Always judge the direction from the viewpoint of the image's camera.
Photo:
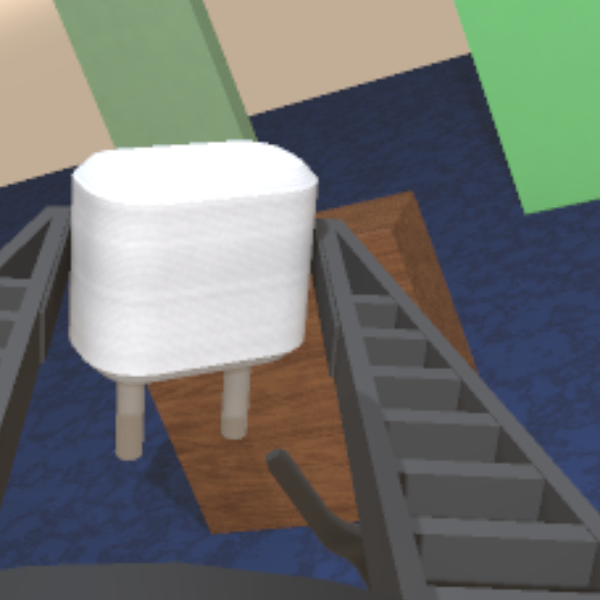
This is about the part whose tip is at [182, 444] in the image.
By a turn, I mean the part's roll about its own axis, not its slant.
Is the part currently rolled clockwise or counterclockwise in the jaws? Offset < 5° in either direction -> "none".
Counterclockwise
